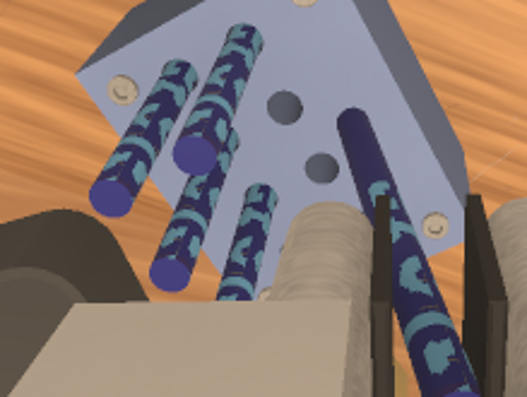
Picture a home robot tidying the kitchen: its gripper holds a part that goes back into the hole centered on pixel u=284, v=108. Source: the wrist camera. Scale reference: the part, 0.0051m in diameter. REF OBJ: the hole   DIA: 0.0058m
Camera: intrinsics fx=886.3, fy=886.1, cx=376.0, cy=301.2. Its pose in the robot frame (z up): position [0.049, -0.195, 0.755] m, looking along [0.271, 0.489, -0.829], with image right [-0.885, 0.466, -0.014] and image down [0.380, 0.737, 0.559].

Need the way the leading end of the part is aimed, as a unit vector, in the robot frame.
[0.16, -0.04, -0.99]

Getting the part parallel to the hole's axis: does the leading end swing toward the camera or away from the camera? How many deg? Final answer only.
toward, 4°

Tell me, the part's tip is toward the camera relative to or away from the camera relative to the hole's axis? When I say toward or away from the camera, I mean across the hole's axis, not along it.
toward

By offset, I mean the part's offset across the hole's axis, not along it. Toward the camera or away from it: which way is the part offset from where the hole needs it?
Toward

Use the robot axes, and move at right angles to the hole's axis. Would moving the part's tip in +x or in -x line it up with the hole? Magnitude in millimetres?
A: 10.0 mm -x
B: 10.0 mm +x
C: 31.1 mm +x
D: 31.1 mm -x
B

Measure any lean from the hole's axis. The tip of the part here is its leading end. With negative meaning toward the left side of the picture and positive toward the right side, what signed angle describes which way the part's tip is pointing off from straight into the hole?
-9°

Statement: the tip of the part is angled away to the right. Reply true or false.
false

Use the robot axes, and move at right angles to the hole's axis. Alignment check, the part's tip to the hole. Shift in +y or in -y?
-y

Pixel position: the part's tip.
(352, 123)

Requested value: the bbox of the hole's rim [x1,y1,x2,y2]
[266, 90, 302, 124]

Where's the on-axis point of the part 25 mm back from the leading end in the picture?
(377, 190)

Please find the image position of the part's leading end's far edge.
(350, 139)

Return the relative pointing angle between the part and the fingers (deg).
11°

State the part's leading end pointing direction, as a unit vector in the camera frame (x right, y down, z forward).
[-0.15, -0.52, 0.84]

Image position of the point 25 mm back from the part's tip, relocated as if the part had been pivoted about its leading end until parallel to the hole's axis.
(346, 198)

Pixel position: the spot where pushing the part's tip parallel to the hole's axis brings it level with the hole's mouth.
(354, 107)

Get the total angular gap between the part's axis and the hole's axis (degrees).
10°
